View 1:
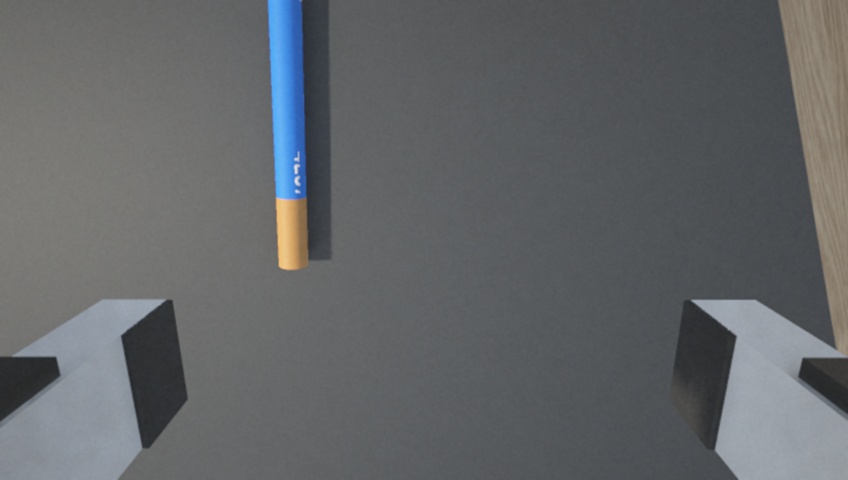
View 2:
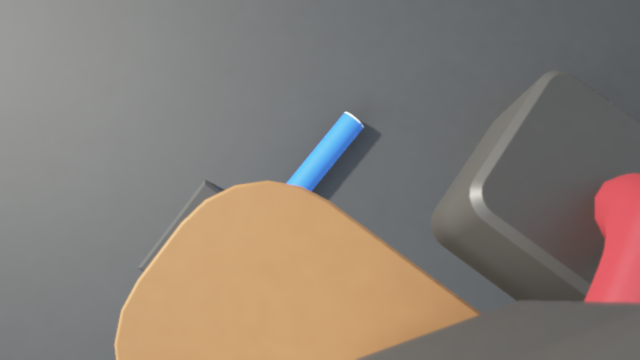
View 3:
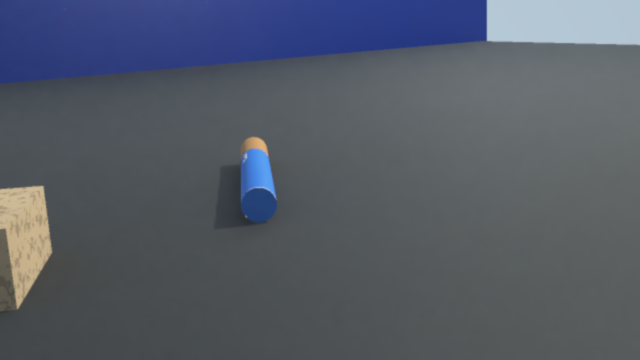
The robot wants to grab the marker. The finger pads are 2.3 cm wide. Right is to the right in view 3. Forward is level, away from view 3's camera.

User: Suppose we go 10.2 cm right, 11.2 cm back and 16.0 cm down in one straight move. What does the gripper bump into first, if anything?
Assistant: Nothing
